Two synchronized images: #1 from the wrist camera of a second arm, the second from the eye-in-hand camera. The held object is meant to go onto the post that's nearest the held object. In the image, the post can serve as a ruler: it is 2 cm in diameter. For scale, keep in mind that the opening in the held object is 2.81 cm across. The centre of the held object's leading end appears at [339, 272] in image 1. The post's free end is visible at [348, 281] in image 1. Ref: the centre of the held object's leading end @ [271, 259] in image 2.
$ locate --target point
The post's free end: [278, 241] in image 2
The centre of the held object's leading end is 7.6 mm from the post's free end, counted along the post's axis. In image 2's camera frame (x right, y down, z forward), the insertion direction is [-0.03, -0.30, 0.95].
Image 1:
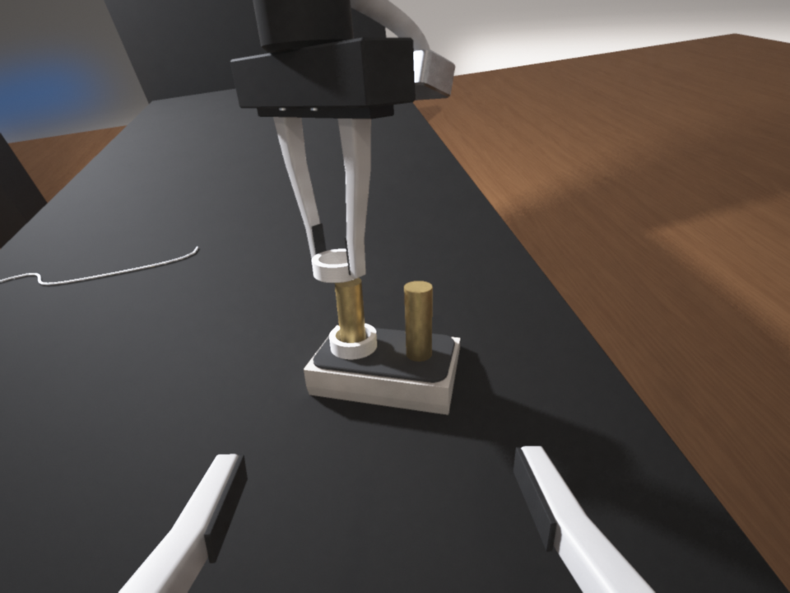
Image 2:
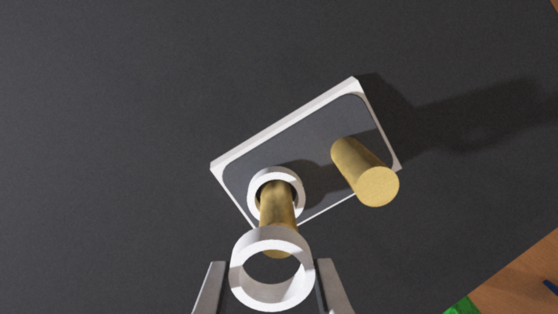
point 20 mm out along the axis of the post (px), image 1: [345, 256]
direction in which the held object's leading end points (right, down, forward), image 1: [0.04, 0.90, 0.44]
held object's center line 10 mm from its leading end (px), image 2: [271, 274]
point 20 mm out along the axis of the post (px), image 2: [280, 268]
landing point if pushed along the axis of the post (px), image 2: [271, 249]
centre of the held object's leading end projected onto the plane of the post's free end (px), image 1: [340, 282]

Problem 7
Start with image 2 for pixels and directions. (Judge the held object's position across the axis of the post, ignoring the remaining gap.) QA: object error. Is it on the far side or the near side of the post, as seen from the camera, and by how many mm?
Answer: Far side, 4.6 mm

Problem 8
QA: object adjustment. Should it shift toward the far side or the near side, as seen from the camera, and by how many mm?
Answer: Near side, 4.6 mm

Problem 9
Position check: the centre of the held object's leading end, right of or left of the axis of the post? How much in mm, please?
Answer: 3.7 mm left

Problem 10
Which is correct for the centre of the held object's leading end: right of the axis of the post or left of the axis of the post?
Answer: left
